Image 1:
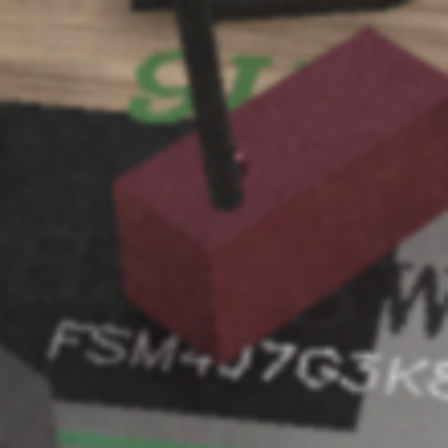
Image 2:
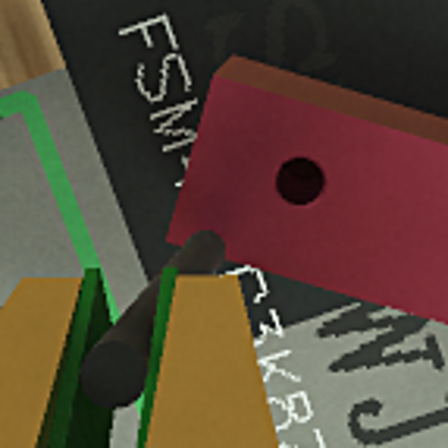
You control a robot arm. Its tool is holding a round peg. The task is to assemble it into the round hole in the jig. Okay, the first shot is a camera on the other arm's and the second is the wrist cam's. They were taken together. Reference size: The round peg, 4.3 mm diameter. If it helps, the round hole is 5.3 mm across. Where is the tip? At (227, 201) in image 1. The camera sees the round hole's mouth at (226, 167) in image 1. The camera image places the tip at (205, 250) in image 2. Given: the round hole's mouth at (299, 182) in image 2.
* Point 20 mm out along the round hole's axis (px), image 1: (217, 47)
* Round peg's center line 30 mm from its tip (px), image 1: (191, 4)
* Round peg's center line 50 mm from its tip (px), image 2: (119, 368)
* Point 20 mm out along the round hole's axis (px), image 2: (289, 226)
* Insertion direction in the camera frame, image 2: [0.00, -0.13, 0.99]
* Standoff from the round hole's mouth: 4.4 mm
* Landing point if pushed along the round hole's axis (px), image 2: (210, 239)
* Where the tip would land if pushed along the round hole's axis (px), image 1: (229, 227)
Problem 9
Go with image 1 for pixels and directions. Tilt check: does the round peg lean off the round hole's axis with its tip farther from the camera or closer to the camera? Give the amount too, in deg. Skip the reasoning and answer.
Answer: Closer, 4°
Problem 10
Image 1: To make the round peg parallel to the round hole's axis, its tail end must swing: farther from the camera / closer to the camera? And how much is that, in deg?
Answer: Closer, 4°
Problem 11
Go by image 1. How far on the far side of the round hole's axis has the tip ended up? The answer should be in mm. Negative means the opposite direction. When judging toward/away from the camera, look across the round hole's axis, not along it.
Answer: -11.6
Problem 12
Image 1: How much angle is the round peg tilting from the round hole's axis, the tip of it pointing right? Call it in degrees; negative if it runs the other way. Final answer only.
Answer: +5
